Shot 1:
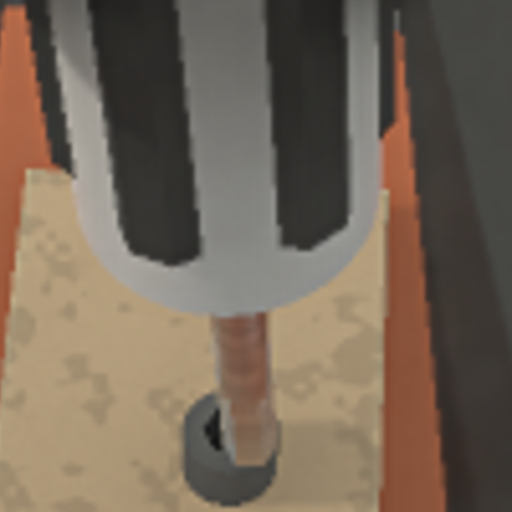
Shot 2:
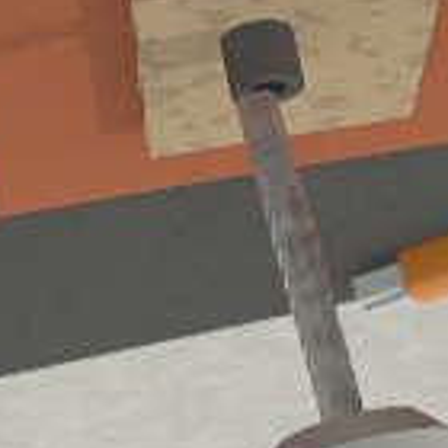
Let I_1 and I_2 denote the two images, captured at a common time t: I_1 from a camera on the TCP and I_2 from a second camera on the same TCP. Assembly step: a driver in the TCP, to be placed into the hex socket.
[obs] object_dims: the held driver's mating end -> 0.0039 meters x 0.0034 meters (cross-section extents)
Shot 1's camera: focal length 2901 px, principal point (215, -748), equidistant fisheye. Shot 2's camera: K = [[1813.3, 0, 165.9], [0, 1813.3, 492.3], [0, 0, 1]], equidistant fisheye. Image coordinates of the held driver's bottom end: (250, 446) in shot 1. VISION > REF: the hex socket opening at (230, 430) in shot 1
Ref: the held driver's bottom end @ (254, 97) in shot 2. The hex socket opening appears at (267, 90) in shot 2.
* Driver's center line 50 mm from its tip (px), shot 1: (216, 55)
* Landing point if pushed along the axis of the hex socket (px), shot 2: (252, 84)
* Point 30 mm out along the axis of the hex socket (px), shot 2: (330, 395)
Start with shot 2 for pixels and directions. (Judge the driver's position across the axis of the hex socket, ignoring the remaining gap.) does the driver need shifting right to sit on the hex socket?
yes
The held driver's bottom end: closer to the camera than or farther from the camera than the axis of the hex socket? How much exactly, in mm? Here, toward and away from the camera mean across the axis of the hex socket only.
Closer, 2.1 mm
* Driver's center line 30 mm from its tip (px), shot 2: (339, 402)
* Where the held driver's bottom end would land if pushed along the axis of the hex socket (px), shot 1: (249, 454)
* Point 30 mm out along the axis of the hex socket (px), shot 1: (239, 218)
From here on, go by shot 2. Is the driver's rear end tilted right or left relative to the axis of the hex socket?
Right
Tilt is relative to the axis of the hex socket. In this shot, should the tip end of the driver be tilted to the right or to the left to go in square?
It should be tilted to the right.
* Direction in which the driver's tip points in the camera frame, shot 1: [0.05, 0.78, 0.63]
